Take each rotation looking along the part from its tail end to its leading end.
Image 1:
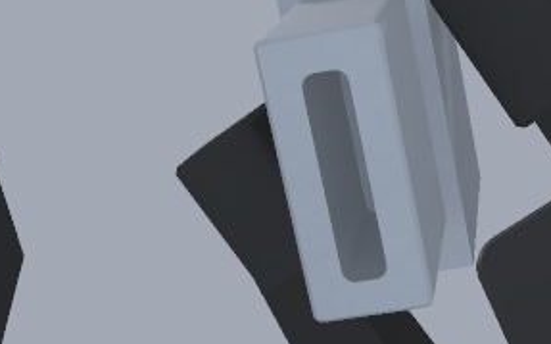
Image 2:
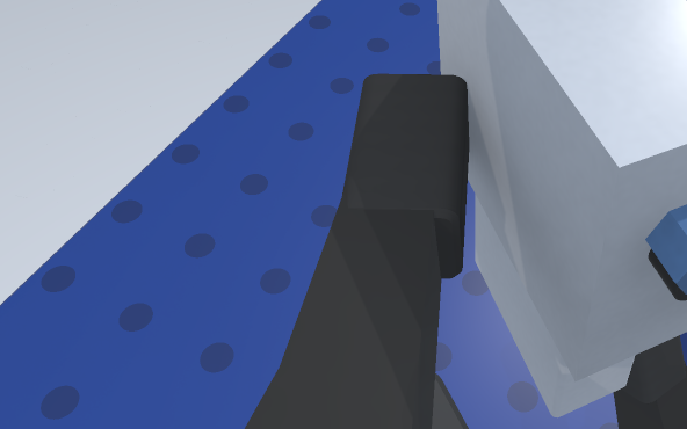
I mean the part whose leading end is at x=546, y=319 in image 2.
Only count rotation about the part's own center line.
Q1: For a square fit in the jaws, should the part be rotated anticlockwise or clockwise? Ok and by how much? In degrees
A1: 25° clockwise
